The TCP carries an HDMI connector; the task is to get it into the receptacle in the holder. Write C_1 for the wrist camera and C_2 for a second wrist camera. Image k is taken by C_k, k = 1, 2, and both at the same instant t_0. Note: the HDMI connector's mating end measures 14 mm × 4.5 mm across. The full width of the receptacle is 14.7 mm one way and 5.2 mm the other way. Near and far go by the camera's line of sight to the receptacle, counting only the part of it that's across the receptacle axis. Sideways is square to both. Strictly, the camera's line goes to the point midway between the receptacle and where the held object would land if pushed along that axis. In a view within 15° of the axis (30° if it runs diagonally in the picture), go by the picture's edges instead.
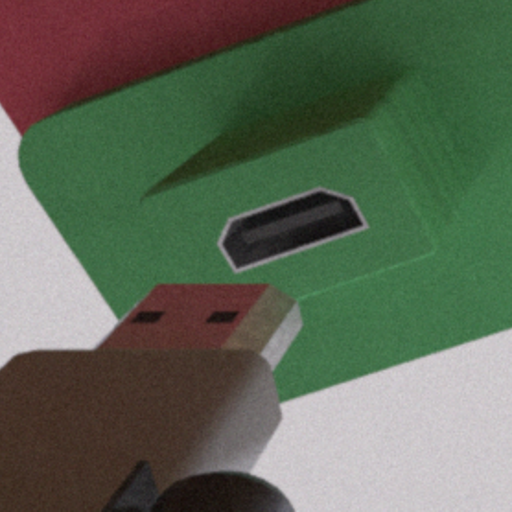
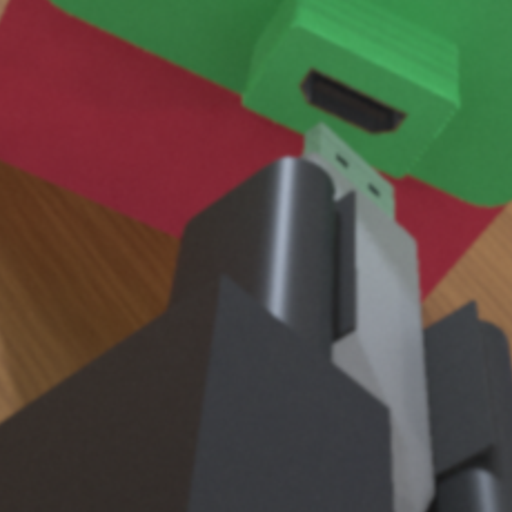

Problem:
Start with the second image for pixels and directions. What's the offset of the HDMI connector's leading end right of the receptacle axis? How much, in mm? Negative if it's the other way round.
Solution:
0
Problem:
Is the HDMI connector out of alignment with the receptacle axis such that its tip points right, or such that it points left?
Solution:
Left
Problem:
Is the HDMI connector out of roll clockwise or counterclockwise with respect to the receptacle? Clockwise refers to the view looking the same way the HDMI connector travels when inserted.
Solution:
Clockwise
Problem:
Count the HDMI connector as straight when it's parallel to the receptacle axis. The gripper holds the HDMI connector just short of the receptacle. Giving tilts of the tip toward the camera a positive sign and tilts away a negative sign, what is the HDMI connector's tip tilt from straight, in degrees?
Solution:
-2°
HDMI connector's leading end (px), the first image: (220, 302)
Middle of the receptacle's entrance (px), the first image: (288, 226)
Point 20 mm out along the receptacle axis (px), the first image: (161, 370)
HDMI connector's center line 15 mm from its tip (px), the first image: (97, 453)
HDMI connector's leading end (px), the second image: (344, 162)
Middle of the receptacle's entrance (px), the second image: (350, 105)
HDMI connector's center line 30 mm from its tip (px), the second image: (343, 348)
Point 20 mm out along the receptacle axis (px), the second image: (340, 206)
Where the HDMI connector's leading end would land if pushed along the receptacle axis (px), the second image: (350, 105)
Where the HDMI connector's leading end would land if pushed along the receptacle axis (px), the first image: (288, 226)
